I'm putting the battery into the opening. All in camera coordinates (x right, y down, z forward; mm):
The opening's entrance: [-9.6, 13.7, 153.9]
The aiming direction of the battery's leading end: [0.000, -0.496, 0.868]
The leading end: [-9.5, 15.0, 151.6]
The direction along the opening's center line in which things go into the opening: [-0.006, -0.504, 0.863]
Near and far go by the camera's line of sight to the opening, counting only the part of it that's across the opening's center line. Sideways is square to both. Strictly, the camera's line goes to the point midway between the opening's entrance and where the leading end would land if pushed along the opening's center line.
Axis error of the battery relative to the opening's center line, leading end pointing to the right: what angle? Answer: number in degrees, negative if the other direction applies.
0
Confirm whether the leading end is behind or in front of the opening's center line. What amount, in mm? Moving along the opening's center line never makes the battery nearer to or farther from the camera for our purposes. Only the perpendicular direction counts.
0.0 mm
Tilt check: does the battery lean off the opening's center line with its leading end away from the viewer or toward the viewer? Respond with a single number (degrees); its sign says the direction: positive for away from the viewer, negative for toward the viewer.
0
